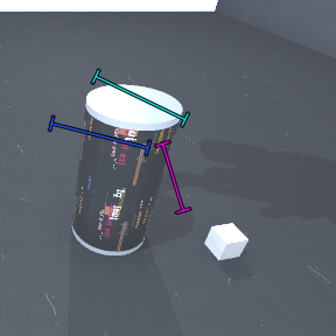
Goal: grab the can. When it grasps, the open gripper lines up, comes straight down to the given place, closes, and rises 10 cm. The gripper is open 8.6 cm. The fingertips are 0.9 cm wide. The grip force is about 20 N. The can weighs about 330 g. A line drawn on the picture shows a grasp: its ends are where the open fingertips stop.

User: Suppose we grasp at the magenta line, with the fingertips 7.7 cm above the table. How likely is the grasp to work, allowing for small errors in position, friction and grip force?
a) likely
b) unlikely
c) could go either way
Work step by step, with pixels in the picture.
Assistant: Open fingertips: [183, 210] and [162, 143]
Way in: clear.
The fingers overlap it by 4.5 cm from their tips.
They meet a corner or a slope.
That's too steep for friction to hold.
Answer: b
